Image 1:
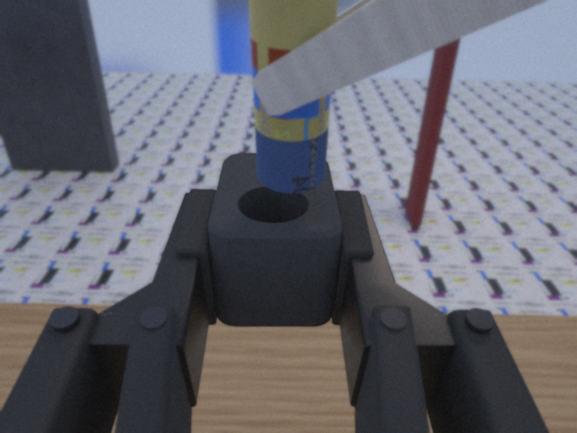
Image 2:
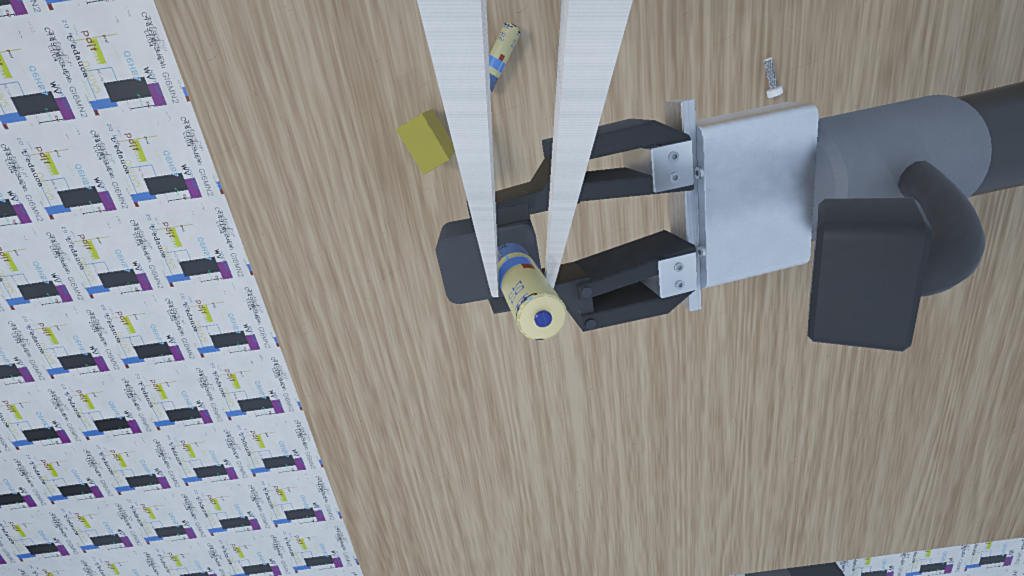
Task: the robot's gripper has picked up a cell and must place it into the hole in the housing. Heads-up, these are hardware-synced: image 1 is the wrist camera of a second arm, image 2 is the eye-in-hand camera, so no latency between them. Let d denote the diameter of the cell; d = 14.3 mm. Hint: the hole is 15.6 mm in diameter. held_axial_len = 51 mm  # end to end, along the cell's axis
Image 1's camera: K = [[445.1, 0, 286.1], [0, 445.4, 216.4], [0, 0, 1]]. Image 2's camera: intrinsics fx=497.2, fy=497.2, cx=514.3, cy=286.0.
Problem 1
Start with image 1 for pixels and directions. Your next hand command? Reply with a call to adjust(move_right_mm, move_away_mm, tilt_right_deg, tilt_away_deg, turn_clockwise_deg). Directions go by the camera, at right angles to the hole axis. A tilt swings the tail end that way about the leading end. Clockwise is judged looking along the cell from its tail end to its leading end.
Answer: adjust(-3.7, 0.2, 1, 8, 0)
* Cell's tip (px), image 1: (291, 173)
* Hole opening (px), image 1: (273, 203)
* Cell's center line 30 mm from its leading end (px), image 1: (292, 24)
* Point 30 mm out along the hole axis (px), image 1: (274, 62)
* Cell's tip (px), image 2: (509, 261)
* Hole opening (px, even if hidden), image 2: (509, 263)
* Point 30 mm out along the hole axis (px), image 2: (514, 293)
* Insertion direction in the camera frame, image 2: [-0.06, -0.37, 0.93]
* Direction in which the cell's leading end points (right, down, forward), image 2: [-0.19, -0.36, 0.91]
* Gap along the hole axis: 7.4 mm
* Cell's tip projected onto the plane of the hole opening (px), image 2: (508, 254)
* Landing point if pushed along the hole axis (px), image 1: (290, 204)
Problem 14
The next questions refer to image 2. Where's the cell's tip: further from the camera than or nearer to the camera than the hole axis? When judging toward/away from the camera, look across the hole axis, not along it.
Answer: Nearer
